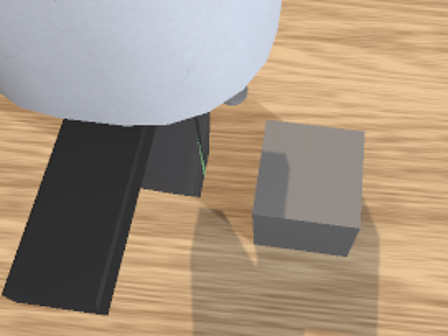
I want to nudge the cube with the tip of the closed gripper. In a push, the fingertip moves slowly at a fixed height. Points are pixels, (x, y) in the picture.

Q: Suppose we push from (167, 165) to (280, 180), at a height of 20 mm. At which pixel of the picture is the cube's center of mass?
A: (307, 189)

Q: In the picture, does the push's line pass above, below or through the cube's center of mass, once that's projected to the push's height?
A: Through it

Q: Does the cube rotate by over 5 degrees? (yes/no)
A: no
